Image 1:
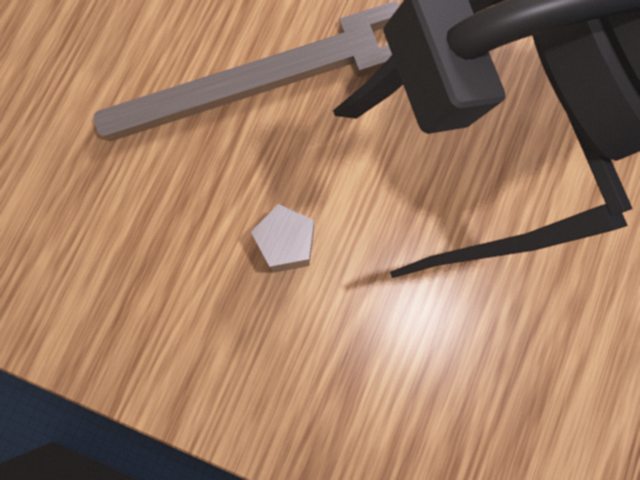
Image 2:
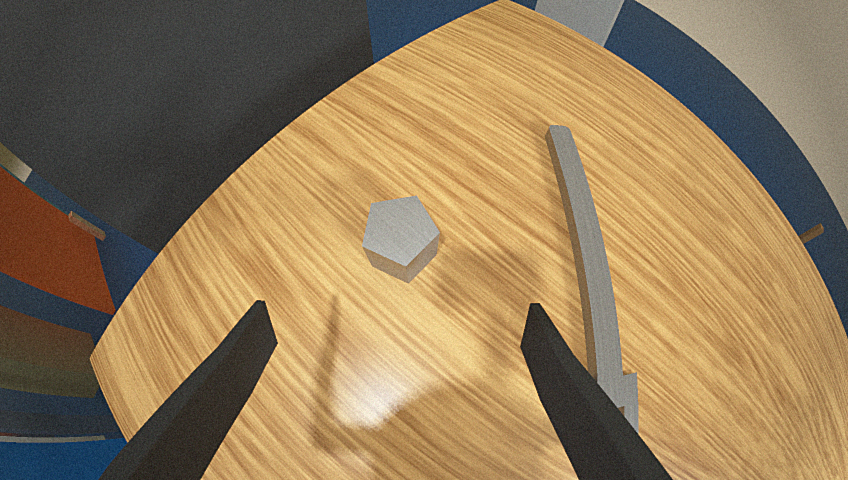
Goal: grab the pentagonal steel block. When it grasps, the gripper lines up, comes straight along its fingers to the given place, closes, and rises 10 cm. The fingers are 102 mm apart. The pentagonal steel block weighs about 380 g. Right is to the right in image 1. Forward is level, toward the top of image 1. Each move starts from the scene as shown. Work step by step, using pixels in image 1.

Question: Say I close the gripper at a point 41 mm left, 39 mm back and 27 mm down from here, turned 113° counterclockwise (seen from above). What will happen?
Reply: Open fingertips: [247, 312] and [364, 210]
Their height above the table: 52 mm
Way in: clear.
Between the pads: nothing. They close 8 mm to the side of it.
Answer: The fingers miss it, and close on air.

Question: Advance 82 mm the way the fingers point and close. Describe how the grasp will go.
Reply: Open fingertips: [267, 172] and [310, 304]
Their height above the table: 21 mm
Way in: clear.
The fingers overlap it by 27 mm from their tips.
Width at the pads: 42 mm
Once gripped, the pads press on it head-on.
Weight: about 380 g
Center of mass: [285, 240]
The pads can hold that.
Answer: It's held firmly, and lifts cleanly.

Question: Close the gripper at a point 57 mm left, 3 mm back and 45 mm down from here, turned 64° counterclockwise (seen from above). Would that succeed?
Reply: Open fingertips: [213, 202] and [357, 221]
Their height above the table: 34 mm
Way in: clear.
The fingers overlap it by 6 mm from their tips.
They meet a corner or a slope.
That's too steep for friction to hold.
Answer: No

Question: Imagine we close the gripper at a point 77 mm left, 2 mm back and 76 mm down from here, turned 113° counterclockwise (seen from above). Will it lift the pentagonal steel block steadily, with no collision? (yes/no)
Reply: Open fingertips: [209, 264] and [311, 178]
Their height above the table: 3 mm
Way in: a finger hits the table at [196, 256].
Answer: no
